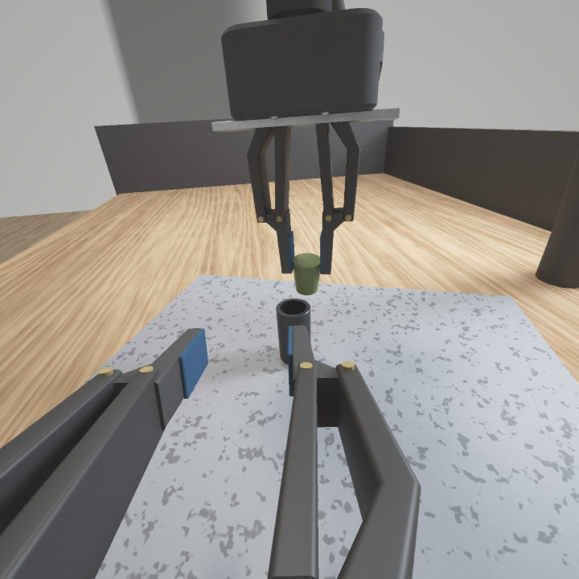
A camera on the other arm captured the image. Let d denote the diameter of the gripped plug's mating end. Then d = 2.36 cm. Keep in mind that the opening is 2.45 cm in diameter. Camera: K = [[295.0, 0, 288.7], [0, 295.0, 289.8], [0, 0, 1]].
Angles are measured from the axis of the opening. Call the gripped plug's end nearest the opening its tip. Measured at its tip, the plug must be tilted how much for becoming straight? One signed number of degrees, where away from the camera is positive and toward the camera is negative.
-7.5°
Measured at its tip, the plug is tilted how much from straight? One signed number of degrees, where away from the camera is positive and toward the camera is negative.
+7.5°
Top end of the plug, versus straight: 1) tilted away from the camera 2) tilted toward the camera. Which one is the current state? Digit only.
2
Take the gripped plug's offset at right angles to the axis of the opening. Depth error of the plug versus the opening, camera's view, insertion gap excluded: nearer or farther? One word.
farther
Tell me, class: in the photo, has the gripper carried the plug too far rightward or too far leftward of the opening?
It has carried it too far rightward.
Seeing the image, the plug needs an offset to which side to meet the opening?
The left
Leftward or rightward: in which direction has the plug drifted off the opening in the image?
Rightward
